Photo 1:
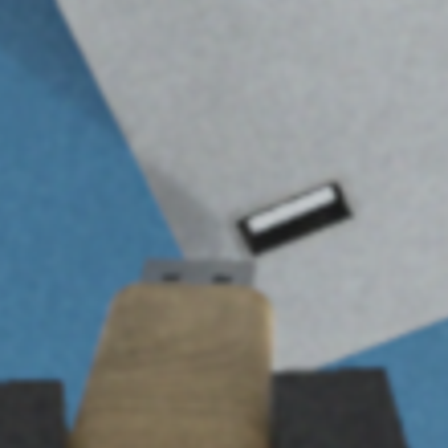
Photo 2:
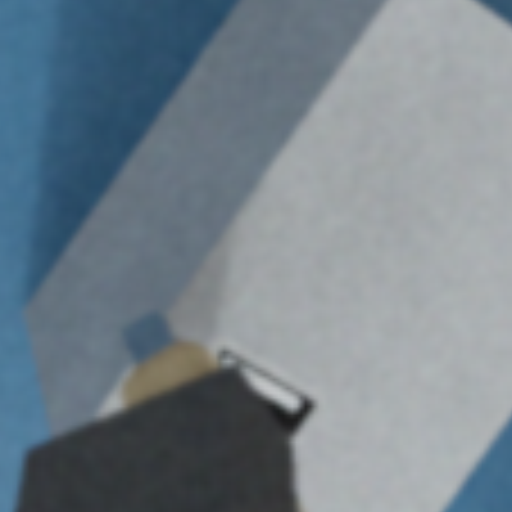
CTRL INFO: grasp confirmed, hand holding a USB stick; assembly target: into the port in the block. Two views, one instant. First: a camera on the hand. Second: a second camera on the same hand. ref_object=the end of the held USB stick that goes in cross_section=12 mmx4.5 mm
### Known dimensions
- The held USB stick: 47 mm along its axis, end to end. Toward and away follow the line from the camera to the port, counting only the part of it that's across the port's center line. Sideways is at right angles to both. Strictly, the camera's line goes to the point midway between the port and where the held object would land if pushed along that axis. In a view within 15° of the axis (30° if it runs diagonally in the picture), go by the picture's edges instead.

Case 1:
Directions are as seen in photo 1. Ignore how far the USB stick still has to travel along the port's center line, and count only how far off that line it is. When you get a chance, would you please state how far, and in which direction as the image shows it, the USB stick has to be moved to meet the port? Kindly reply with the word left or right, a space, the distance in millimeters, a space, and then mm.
right 9 mm
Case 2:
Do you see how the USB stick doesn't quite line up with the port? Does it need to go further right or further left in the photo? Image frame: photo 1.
It needs to go further right.
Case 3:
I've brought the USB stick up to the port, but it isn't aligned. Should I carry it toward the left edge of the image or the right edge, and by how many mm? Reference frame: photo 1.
The right edge, 9 mm
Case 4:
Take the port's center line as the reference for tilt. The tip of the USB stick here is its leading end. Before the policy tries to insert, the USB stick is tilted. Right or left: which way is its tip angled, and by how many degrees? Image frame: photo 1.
Left, 2 degrees
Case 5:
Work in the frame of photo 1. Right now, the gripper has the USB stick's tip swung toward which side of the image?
Left
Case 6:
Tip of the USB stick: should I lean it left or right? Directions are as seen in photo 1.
Right.
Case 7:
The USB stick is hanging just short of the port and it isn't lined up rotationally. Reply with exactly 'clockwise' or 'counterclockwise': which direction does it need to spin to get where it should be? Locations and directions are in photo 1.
counterclockwise
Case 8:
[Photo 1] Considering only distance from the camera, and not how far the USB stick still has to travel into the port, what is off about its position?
It is too far from the camera
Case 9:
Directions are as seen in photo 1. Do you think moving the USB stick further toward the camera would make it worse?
No
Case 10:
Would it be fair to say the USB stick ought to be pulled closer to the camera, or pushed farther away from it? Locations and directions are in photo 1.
pulled
